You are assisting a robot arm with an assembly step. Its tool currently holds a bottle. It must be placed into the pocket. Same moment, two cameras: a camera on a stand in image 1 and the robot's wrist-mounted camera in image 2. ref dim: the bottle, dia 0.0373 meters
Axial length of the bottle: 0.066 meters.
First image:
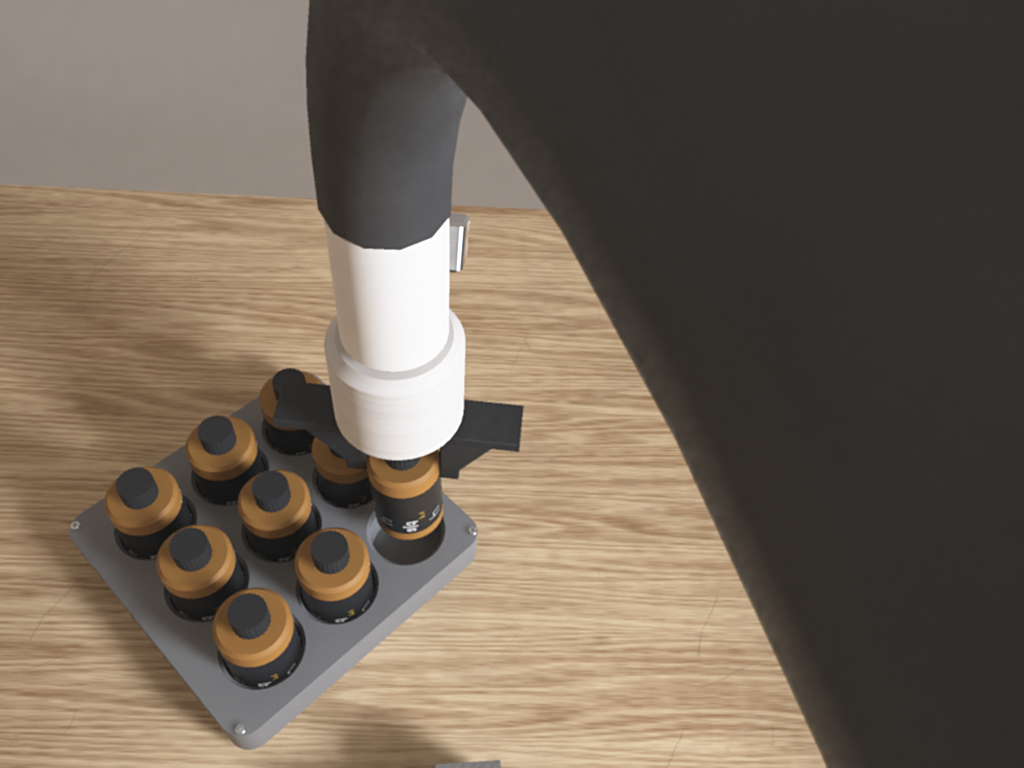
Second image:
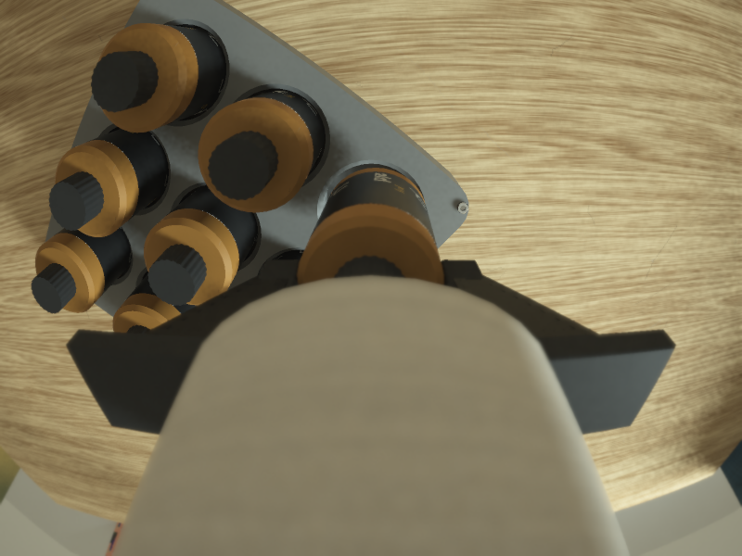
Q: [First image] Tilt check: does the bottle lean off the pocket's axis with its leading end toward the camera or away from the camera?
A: toward
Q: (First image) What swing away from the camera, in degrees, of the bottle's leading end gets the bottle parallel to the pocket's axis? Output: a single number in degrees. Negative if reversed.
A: +2
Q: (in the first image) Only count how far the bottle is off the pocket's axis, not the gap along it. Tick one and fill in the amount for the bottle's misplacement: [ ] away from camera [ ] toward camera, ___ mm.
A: Away from camera, 3.6 mm
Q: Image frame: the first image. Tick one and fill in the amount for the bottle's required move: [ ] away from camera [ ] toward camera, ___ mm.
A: Toward camera, 3.6 mm
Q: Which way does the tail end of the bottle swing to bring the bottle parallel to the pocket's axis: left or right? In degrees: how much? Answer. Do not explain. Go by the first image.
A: 2° right
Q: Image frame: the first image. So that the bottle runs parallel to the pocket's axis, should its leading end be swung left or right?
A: left
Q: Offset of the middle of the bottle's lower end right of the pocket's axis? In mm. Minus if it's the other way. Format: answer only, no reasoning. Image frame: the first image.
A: +2.6
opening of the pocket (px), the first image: (406, 529)
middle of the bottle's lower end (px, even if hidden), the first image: (409, 511)
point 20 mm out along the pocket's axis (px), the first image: (404, 512)
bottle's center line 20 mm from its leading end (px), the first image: (407, 492)
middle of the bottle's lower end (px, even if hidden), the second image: (376, 215)
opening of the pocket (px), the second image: (371, 212)
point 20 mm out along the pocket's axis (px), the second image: (371, 232)
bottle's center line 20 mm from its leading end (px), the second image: (374, 236)
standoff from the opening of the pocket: 13.3 mm
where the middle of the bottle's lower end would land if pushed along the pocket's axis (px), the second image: (375, 203)
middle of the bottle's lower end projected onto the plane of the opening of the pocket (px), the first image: (410, 523)
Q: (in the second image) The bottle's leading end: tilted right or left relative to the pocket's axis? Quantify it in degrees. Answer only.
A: 2° right
